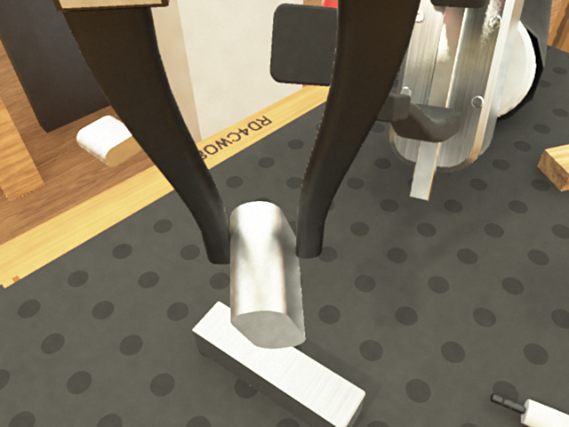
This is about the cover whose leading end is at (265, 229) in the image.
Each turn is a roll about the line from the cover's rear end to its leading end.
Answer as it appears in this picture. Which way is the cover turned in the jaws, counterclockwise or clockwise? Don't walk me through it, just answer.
Counterclockwise

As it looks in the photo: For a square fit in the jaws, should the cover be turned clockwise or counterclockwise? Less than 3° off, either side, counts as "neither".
Clockwise

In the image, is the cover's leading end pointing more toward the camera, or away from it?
Away

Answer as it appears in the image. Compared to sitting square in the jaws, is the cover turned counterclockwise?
Yes
